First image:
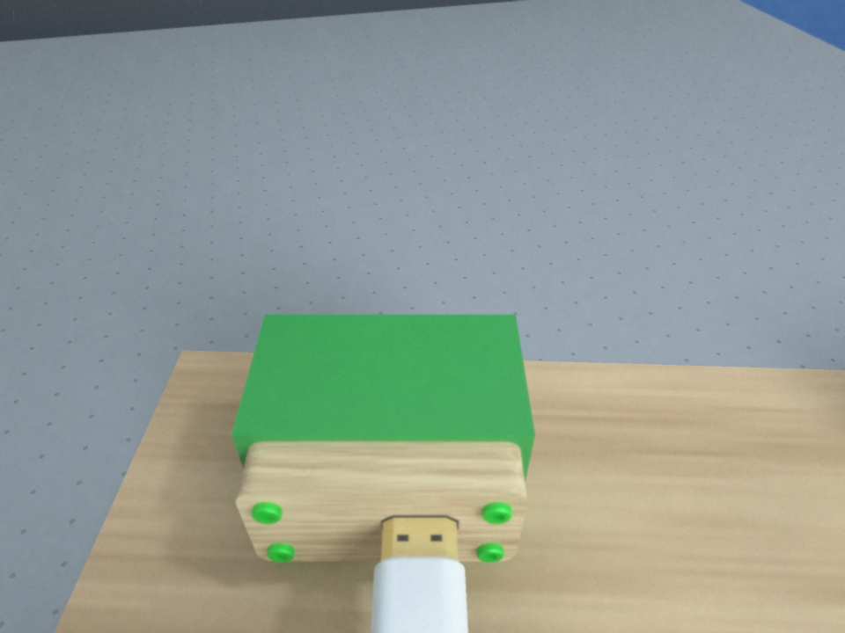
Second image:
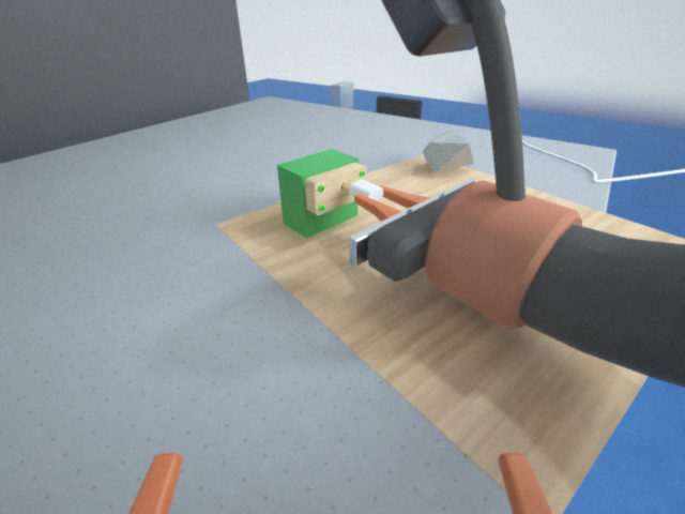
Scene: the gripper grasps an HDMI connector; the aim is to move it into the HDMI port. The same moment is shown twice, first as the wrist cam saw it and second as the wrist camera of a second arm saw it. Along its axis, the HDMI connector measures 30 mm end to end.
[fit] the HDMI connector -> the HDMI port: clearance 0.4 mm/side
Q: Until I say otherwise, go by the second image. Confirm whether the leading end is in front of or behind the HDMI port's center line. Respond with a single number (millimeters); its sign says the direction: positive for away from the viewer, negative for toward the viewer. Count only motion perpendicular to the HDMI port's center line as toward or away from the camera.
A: -0.2
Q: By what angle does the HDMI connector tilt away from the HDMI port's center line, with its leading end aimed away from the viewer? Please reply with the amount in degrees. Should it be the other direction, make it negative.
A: 0
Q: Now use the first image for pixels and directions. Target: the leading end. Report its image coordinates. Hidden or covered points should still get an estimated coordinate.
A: (419, 522)
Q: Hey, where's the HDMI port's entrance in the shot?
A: (419, 522)
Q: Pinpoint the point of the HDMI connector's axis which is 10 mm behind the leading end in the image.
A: (419, 574)
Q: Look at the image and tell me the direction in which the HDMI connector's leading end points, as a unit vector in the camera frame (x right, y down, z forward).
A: [0.00, -0.69, 0.72]
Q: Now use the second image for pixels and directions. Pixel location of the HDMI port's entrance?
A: (348, 184)
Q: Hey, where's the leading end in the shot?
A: (348, 183)
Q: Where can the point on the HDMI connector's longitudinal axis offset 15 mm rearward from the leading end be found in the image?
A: (361, 189)
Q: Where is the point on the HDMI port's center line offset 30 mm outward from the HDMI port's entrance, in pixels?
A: (375, 196)
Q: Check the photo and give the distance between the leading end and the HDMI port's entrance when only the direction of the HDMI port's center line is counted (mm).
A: 0.2 mm
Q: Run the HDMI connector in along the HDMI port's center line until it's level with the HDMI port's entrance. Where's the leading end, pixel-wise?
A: (348, 183)
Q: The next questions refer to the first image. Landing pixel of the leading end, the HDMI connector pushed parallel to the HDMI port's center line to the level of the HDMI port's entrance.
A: (419, 521)
